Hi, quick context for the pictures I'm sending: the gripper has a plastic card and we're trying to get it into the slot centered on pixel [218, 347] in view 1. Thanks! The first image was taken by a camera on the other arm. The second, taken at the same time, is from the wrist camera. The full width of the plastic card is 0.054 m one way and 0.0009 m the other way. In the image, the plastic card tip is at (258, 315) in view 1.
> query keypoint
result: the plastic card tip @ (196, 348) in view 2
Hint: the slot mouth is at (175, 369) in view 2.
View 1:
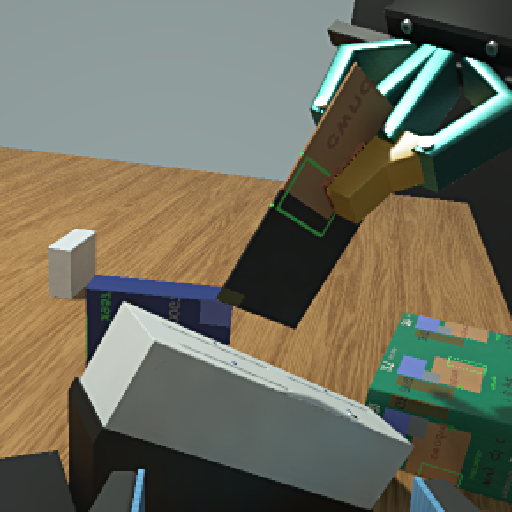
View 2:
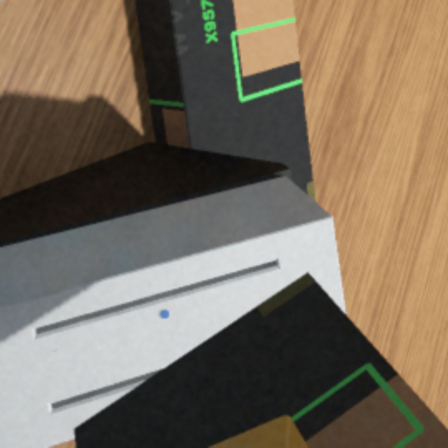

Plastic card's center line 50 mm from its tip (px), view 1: (331, 195)
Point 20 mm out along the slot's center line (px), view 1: (244, 304)
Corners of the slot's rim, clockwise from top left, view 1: (165, 324), (265, 367), (267, 368), (166, 326)
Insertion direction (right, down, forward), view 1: [-0.49, 0.85, 0.21]
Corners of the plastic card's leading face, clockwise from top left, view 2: (79, 423), (302, 274), (304, 278), (82, 427)
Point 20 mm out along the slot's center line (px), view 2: (193, 418)
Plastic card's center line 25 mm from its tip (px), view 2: (226, 417)
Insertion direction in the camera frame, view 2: [-0.33, -0.12, 0.94]
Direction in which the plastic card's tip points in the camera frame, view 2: [-0.33, -0.12, 0.94]
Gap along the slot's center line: 21 mm
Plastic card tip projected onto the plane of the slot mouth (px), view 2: (176, 304)
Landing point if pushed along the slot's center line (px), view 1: (229, 362)

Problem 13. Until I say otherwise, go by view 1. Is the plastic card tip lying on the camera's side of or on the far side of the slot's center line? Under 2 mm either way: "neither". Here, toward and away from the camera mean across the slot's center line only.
Camera's side

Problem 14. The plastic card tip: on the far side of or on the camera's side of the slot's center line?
Camera's side

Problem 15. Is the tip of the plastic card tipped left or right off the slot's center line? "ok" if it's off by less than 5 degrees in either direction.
ok

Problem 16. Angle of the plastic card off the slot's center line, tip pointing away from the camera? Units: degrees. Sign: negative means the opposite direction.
0

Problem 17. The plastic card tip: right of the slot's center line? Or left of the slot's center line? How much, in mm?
Right, 7 mm

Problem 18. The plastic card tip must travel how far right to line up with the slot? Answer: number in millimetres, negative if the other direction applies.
-7

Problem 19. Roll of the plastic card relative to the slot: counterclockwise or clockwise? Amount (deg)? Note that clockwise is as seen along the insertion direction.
Counterclockwise, 19 degrees

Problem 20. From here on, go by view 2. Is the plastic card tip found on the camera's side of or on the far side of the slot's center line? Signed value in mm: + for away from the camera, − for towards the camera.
-14
